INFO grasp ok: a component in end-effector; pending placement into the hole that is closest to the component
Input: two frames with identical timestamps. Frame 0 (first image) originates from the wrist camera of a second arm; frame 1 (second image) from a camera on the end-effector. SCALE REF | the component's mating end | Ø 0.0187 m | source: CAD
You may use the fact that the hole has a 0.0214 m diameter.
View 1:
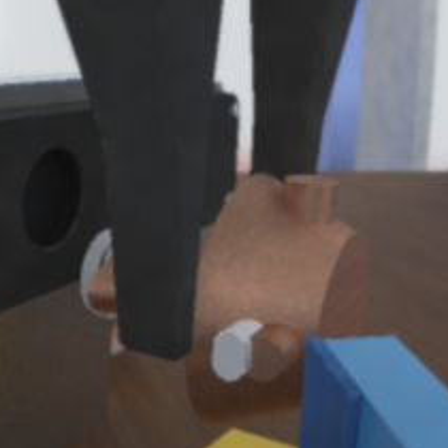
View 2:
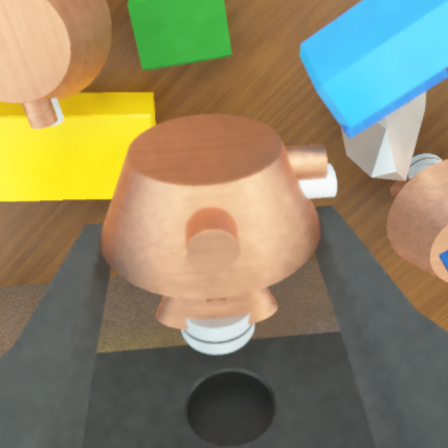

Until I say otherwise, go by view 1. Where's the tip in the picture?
x=104, y=270
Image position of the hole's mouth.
x=55, y=199
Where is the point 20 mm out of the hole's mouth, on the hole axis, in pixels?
x=136, y=213
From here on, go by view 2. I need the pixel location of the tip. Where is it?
x=218, y=327
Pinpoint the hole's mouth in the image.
x=230, y=404
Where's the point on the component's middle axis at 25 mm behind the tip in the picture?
x=212, y=249
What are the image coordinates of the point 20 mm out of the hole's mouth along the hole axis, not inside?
x=225, y=346
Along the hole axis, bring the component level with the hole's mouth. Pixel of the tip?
x=221, y=361
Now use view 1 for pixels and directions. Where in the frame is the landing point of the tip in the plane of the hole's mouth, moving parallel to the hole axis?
x=57, y=260
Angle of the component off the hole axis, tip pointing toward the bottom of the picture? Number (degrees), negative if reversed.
0.1
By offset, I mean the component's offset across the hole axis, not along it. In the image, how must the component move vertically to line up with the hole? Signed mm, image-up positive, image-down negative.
+12.8 mm
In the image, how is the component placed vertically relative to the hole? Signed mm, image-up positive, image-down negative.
-12.8 mm
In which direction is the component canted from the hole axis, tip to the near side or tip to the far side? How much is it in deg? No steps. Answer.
0.4° to the far side
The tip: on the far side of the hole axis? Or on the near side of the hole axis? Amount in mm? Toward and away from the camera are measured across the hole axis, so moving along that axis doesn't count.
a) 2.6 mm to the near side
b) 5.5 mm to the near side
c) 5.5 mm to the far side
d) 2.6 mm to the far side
c
